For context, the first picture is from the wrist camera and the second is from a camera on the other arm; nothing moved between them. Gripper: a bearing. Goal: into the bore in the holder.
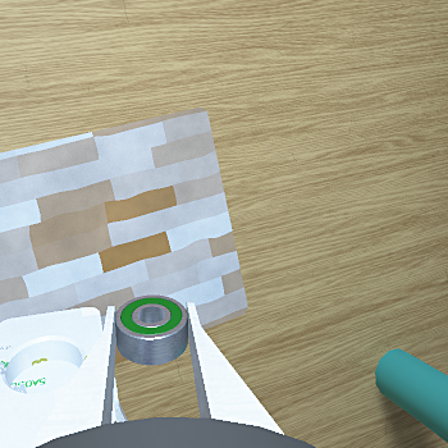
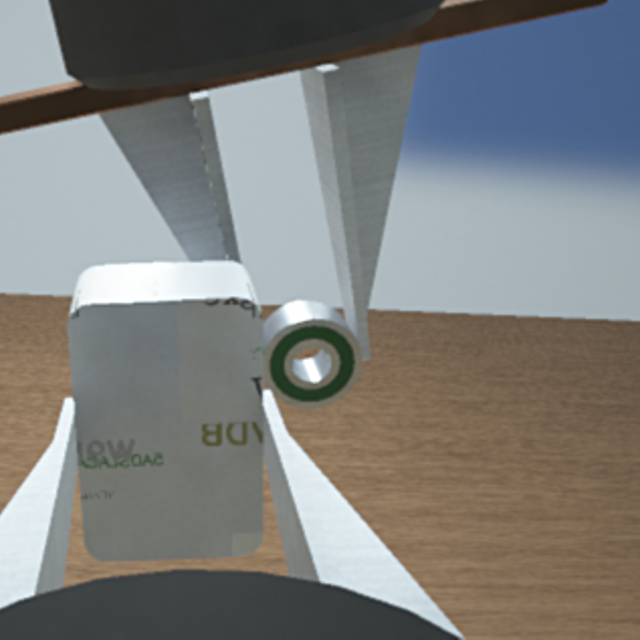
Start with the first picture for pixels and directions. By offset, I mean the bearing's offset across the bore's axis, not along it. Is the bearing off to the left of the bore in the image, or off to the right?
It's off to the right.
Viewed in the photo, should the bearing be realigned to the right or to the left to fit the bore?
Left
